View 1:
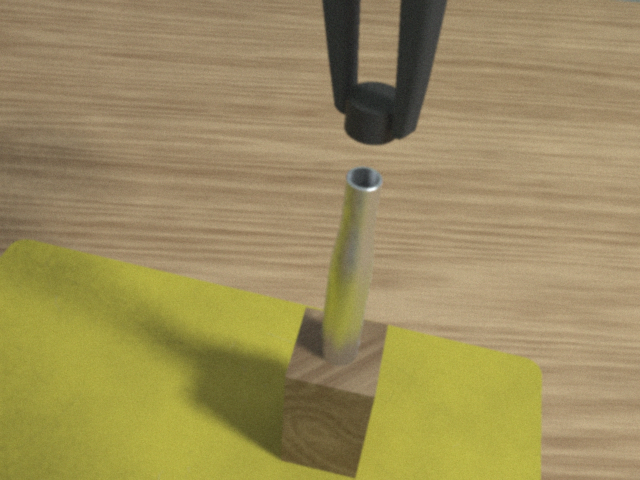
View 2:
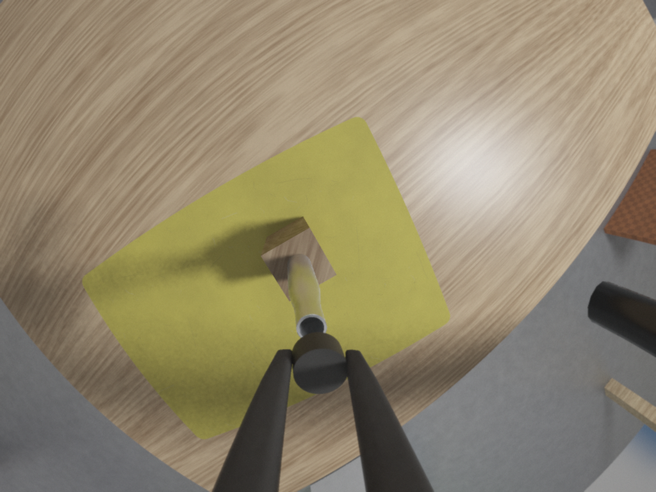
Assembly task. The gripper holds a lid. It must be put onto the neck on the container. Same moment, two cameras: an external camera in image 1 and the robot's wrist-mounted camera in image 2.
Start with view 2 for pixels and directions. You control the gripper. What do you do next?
It's lined up and straight, so push it straight on.
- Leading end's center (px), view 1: [371, 129]
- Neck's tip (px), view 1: [364, 177]
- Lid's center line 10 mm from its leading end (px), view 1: [375, 100]
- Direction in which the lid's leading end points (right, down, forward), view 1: [-0.07, 0.69, 0.72]
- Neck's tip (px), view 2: [311, 328]
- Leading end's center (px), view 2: [317, 353]
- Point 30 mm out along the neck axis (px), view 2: [320, 370]
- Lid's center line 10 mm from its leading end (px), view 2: [320, 370]
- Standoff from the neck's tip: 19.3 mm
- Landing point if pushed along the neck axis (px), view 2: [311, 328]
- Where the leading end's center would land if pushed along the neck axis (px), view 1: [363, 178]
